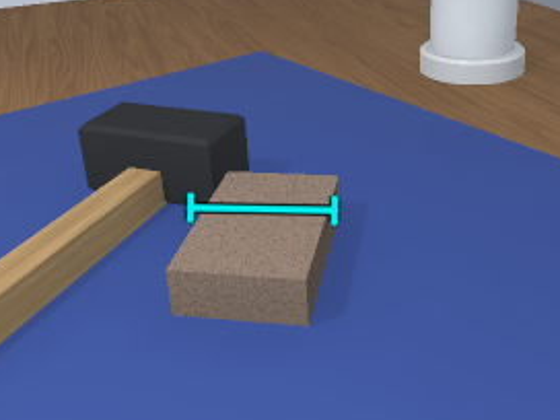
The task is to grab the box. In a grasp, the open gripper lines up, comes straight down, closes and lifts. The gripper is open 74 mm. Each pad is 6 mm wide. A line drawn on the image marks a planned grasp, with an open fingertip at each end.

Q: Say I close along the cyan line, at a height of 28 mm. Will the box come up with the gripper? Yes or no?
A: No
